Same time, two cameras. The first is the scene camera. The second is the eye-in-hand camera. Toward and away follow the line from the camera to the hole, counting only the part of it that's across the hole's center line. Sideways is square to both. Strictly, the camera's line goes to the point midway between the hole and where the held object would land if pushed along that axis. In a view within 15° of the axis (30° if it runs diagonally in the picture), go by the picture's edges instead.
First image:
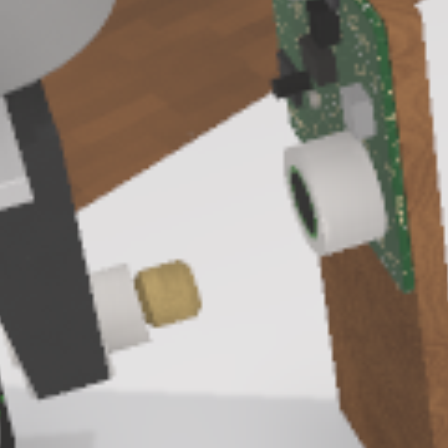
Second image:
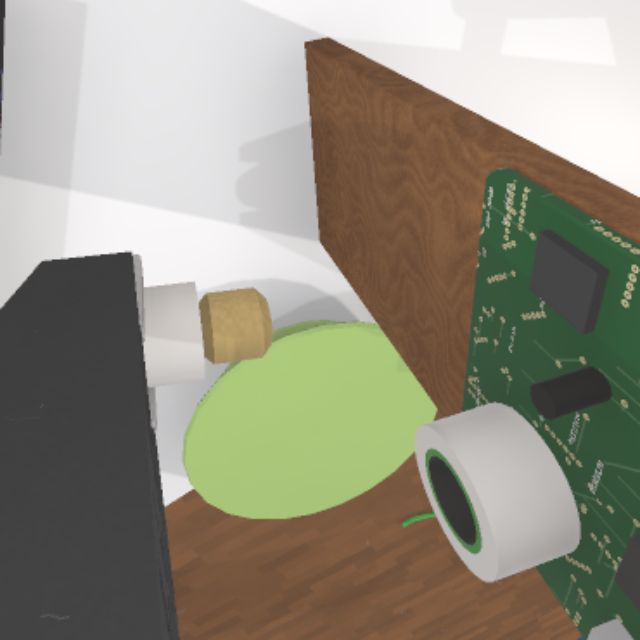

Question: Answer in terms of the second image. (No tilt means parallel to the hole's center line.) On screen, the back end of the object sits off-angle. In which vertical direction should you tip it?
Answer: Down
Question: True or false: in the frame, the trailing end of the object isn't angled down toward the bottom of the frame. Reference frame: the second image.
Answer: True
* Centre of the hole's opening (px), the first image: [303, 202]
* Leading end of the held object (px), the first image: [195, 285]
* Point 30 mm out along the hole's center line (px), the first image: [178, 240]
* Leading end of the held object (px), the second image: [267, 320]
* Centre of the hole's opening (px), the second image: [451, 499]
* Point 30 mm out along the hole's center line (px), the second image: [294, 553]
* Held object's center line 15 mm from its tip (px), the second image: [194, 330]
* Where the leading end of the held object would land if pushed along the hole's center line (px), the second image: [369, 292]
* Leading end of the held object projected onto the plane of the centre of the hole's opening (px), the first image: [284, 258]
